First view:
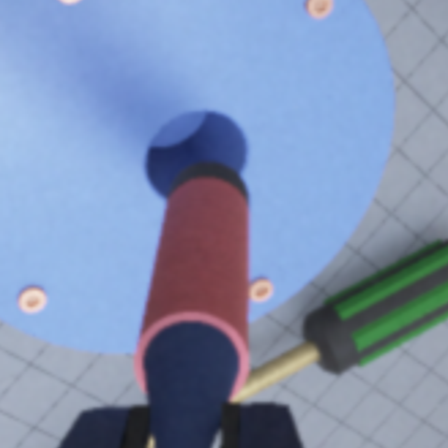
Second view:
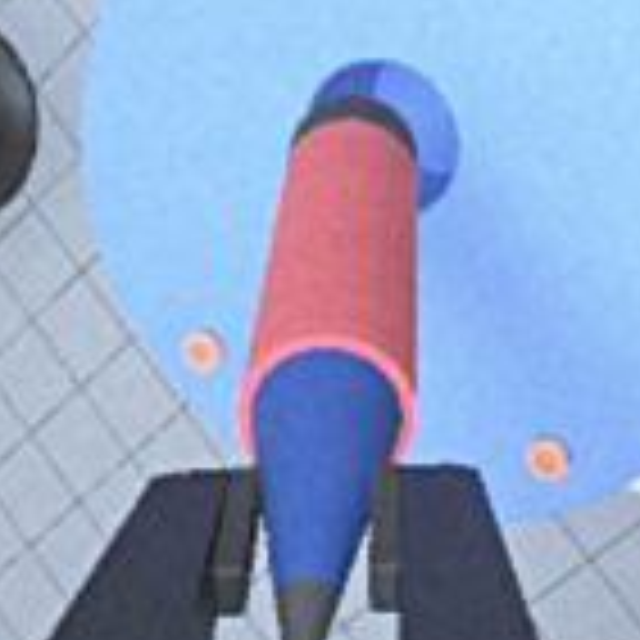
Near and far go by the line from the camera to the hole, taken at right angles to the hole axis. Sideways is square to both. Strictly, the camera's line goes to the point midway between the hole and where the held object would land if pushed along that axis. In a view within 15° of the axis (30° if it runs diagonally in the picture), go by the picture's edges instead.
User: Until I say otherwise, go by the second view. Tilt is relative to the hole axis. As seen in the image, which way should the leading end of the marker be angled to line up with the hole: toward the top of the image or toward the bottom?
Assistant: bottom

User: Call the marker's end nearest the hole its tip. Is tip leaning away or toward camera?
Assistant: away

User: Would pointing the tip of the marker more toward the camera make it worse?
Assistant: No

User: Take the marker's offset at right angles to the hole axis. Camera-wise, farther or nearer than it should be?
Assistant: Nearer

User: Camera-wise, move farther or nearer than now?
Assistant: Farther
